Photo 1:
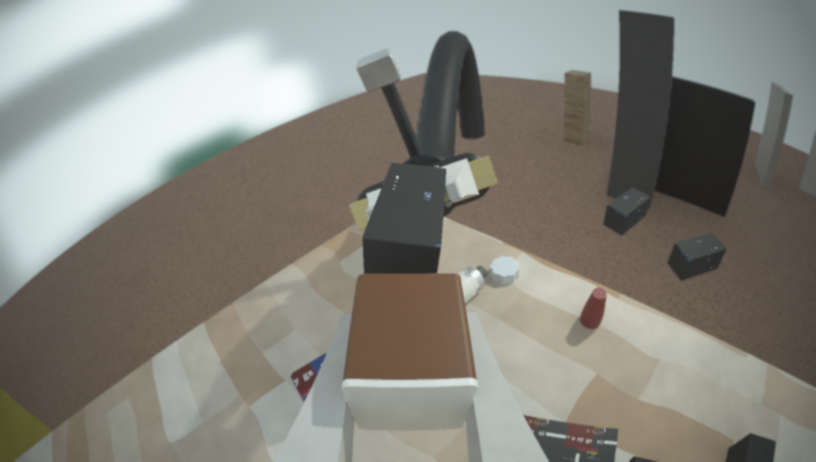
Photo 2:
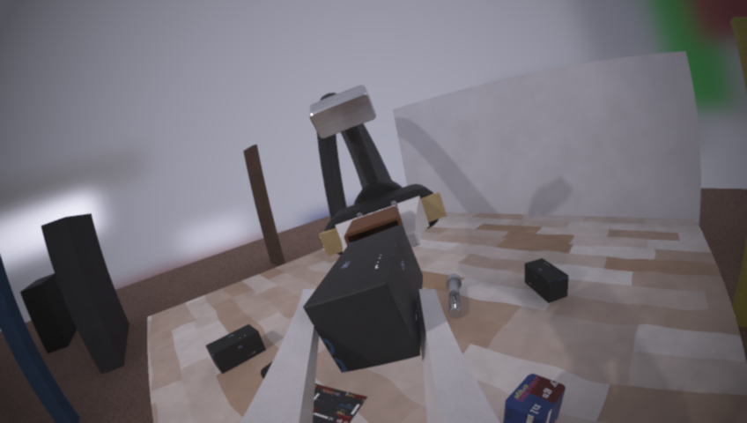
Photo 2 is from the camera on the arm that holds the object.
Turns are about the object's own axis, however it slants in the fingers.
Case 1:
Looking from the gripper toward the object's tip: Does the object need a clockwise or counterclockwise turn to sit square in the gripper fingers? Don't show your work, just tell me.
Clockwise
